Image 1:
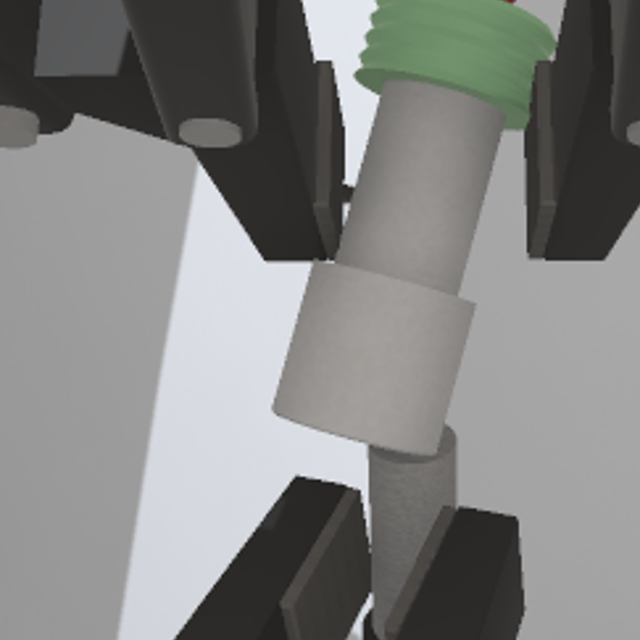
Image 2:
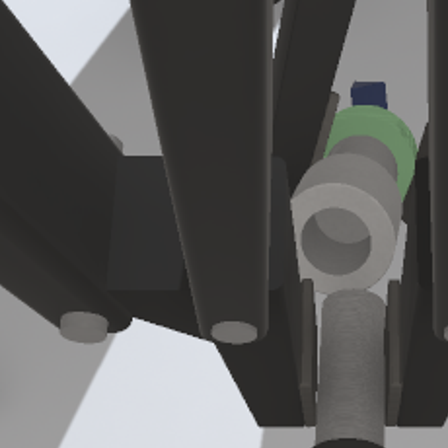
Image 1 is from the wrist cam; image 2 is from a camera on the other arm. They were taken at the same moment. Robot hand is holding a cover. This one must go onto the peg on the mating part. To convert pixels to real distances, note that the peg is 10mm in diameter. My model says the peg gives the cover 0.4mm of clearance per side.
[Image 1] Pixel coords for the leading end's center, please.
(353, 433)

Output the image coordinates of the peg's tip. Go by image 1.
(412, 439)

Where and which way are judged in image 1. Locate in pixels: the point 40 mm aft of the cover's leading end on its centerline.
(453, 70)

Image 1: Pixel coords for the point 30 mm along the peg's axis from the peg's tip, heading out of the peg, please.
(408, 188)

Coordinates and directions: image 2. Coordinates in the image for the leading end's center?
(335, 242)

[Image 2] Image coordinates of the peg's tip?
(354, 307)

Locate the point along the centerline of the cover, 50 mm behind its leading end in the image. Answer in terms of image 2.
(368, 152)

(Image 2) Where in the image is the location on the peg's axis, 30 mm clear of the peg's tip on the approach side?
(358, 161)

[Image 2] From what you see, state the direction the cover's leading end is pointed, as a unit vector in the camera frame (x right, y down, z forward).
[-0.09, 0.51, -0.86]

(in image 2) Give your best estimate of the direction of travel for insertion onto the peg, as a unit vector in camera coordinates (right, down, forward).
[-0.02, 0.88, -0.47]

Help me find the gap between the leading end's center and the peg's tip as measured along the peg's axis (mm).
5.5 mm

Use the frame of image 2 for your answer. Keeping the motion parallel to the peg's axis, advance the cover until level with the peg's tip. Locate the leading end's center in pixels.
(334, 271)

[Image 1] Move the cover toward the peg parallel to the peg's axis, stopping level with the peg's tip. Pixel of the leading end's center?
(355, 477)

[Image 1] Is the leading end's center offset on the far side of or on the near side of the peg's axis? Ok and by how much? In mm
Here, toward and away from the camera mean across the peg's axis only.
near side, 7.2 mm

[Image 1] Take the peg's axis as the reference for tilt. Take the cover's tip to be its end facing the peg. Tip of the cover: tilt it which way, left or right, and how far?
17° to the right

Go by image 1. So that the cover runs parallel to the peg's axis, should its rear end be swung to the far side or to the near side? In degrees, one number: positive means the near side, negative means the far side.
27

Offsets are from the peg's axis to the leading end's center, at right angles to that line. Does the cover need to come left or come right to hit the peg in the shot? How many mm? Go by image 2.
Right, 3.1 mm
